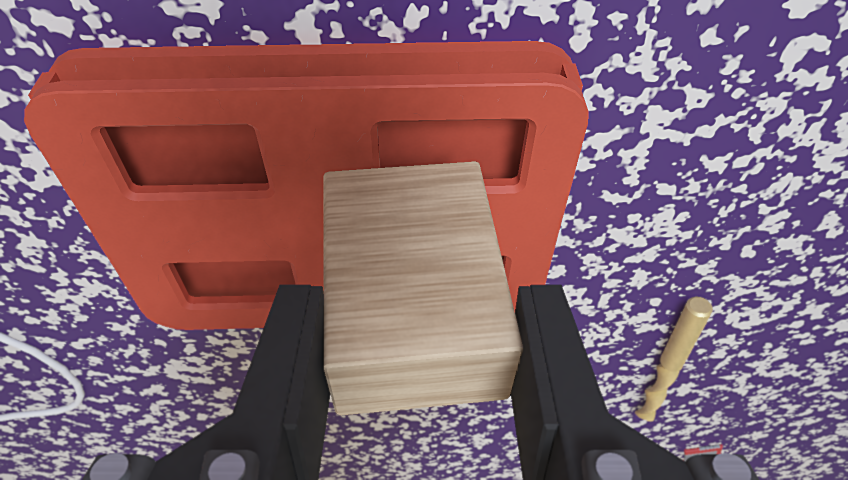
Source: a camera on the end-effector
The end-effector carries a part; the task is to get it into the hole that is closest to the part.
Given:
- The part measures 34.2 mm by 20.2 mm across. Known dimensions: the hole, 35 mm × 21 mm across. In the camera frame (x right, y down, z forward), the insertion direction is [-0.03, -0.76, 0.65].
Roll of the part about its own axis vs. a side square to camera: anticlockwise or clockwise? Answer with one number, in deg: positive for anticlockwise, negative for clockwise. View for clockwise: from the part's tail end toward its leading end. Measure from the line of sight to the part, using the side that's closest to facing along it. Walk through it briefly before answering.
Across its leading end, its midline runs from [330, 202] to [474, 191]
Square to the camera, that would run from [331, 205] to [474, 188]
So it's rolled about 3° clockwise
Final answer: -3
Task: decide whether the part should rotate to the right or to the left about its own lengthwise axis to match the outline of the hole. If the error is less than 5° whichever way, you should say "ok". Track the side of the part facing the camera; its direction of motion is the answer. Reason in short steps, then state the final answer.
Across its leading end, its midline runs from [330, 202] to [474, 191]
Matched to the hole, that would run from [330, 202] to [474, 191]
So it's rolled about 0°
Final answer: ok
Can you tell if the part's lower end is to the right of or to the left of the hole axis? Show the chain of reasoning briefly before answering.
Leading end at [403, 197], hole at [452, 159]
Gap along the axis ≈ 10.4 mm
Pushed straight in, it lands at [402, 166]
Its miss has a component of 49.8 px to the left
Scale that way ≈ 4.17 px/mm
Offset = 49.8 / 4.17 = 11.9 mm
Final answer: left
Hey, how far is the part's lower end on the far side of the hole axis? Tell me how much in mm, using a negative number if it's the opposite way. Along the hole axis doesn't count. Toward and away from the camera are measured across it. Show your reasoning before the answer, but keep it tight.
Leading end at [403, 197], hole at [452, 159]
Gap along the axis ≈ 10.4 mm
Pushed straight in, it lands at [402, 166]
Its miss has a component of 4.0 px further from the camera
Scale that way ≈ 3.11 px/mm
Offset = 4.0 / 3.11 = 1.3 mm
Final answer: +1.3
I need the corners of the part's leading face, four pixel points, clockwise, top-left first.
[325, 171], [477, 161], [471, 219], [335, 229]
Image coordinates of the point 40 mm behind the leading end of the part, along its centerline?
[420, 350]
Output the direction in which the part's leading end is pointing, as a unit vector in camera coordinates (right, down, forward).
[-0.10, -0.77, 0.63]
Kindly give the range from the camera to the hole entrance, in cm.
14.6 cm
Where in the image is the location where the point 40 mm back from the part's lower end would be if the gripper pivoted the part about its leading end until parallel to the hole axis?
[405, 349]
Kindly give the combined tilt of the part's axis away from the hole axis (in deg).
4°
